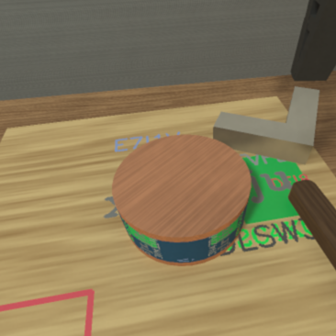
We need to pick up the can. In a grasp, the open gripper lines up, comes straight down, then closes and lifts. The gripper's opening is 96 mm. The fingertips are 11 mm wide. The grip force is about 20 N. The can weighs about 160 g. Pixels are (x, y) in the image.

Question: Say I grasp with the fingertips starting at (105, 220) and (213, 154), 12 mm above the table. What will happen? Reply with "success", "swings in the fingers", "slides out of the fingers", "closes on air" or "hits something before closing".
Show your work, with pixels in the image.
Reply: Way in: clear.
The fingers overlap it by 23 mm from their tips.
Width at the pads: 78 mm
Once gripped, the pads press on it about 25° from head-on.
Weight: about 160 g
Center of mass: (183, 195), 21 mm horizontally from the middle of where it's gripped
The pads can hold that.
Answer: success
